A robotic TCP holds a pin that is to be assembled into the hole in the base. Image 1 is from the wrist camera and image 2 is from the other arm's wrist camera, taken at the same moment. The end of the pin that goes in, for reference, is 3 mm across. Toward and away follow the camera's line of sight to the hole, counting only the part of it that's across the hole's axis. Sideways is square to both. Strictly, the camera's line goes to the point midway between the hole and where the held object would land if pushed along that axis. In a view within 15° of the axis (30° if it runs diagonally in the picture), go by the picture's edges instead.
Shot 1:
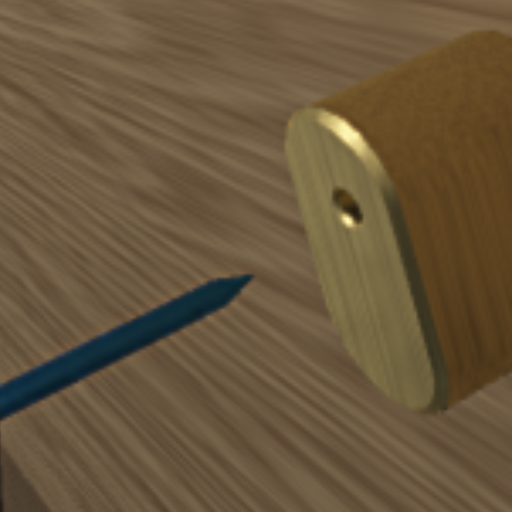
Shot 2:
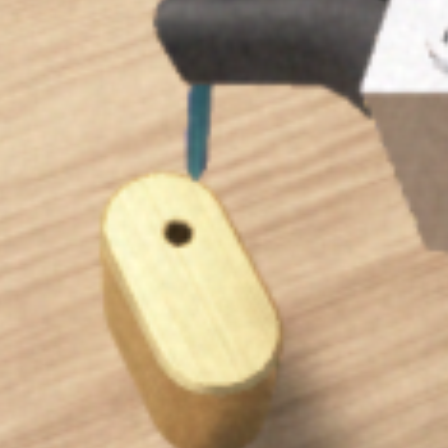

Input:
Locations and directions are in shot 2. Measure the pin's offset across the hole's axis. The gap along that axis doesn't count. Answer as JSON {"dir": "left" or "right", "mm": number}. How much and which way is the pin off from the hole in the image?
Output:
{"dir": "right", "mm": 2.0}

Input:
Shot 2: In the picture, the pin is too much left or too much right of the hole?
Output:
Too much right
